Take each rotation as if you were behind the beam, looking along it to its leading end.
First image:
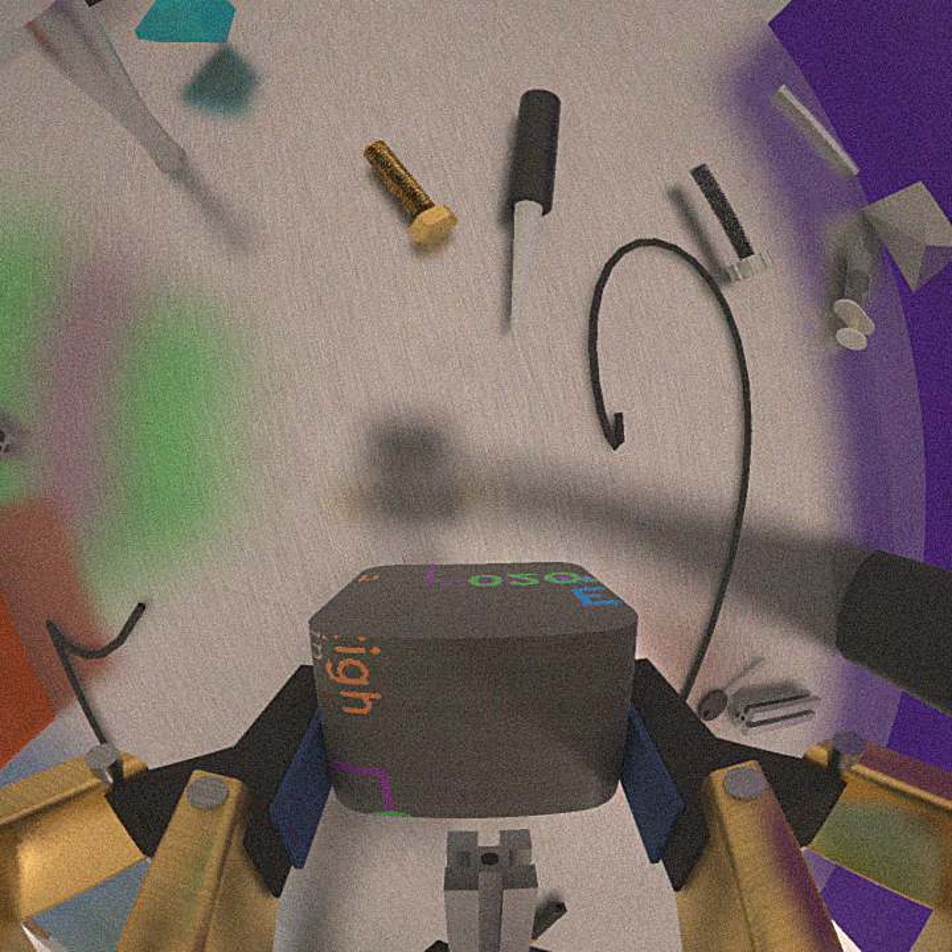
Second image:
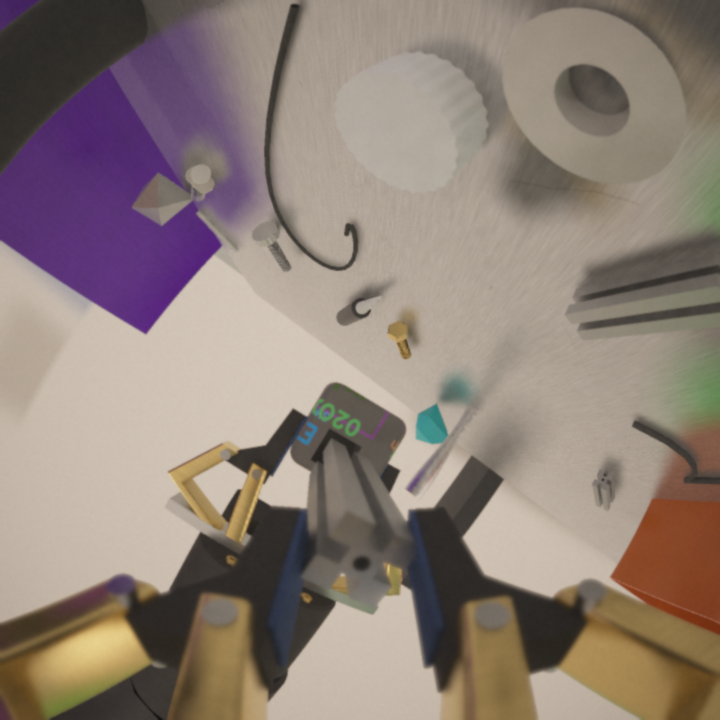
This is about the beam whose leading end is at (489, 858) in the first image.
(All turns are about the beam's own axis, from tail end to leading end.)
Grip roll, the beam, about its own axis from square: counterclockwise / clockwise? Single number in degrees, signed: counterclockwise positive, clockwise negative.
-31
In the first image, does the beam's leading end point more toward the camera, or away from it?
Toward
